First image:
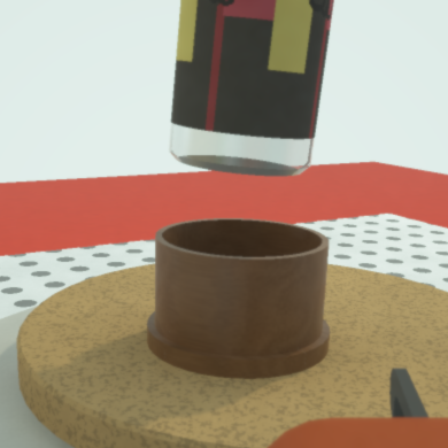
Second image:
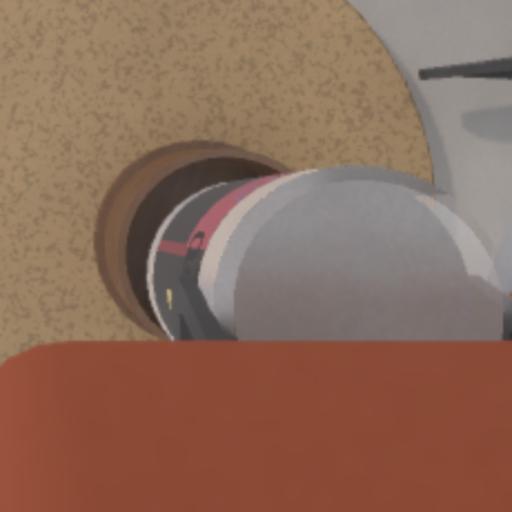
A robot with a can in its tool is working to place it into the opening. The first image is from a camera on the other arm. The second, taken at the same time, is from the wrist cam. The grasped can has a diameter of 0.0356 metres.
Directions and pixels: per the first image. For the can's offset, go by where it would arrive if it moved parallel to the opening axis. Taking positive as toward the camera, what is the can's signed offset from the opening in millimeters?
-2 mm
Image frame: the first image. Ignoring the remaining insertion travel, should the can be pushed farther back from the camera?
No.
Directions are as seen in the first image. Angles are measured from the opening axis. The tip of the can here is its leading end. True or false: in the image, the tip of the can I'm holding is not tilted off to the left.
False
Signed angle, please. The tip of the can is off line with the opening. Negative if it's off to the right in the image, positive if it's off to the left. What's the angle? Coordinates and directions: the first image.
4°
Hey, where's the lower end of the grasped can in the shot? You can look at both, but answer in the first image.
(238, 164)
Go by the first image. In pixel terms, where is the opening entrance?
(241, 236)
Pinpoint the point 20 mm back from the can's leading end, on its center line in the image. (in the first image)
(247, 82)
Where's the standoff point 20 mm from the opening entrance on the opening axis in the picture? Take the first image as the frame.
(245, 157)
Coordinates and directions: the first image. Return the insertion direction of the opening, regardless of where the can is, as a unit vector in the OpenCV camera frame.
[-0.03, 0.96, 0.29]
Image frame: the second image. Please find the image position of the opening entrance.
(226, 255)
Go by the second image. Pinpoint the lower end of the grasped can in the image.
(242, 276)
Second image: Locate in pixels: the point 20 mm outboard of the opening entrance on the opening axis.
(253, 268)
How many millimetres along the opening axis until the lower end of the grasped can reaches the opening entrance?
18 mm
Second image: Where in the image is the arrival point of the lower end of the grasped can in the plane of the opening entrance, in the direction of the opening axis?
(219, 264)
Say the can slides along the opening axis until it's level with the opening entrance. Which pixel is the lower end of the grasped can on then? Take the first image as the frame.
(235, 234)
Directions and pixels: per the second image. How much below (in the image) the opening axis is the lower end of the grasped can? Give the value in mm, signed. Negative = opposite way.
2
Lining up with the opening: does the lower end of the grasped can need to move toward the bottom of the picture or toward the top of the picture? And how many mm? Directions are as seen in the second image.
2 mm up
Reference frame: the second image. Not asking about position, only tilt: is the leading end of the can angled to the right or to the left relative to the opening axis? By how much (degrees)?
1° right
